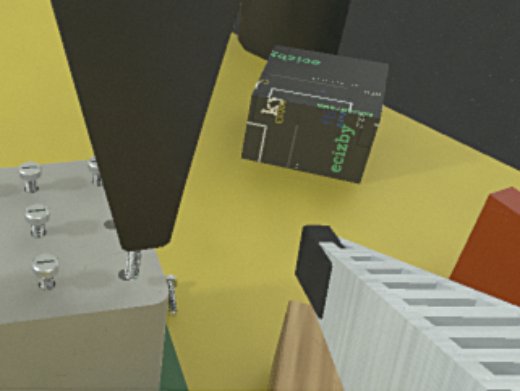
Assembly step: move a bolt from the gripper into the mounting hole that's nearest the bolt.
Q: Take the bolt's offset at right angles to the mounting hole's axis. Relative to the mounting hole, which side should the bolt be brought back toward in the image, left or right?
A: Left

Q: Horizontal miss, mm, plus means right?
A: 1.2 mm

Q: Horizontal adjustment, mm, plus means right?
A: -1.2 mm

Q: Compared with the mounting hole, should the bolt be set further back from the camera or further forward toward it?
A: Further back
